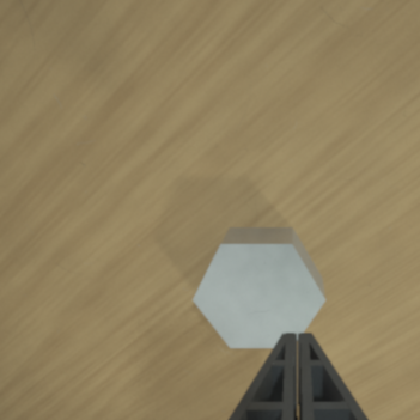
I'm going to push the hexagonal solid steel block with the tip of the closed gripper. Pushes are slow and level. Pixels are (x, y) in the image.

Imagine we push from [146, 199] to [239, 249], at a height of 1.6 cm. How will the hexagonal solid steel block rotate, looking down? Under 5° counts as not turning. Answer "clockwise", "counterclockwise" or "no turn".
clockwise
